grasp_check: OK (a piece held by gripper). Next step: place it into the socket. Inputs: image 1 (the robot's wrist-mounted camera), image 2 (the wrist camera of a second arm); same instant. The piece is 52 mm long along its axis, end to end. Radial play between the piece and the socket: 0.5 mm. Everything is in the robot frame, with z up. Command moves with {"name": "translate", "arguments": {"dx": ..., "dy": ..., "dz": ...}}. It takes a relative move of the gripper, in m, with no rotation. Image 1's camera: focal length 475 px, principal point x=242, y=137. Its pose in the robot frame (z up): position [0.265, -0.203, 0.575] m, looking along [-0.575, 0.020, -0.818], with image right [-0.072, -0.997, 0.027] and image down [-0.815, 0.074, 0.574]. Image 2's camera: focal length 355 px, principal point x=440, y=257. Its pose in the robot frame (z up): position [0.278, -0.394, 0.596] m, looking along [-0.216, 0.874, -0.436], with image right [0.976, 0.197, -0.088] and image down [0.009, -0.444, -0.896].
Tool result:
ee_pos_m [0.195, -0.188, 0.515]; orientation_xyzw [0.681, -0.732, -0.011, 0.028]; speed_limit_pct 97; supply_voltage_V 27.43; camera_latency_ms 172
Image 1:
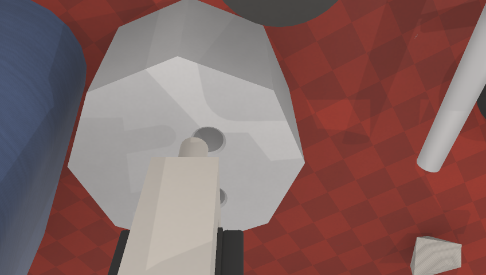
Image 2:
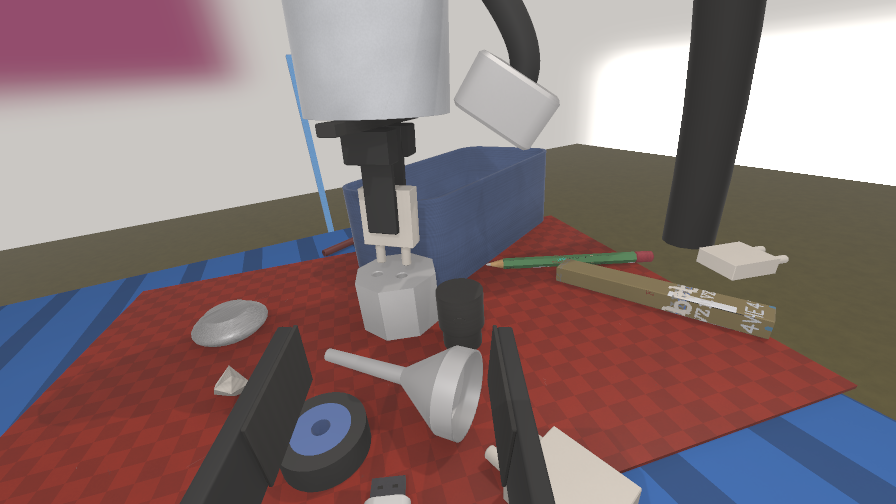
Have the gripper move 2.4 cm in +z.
{"name": "translate", "arguments": {"dx": 0.000, "dy": 0.000, "dz": 0.024}}
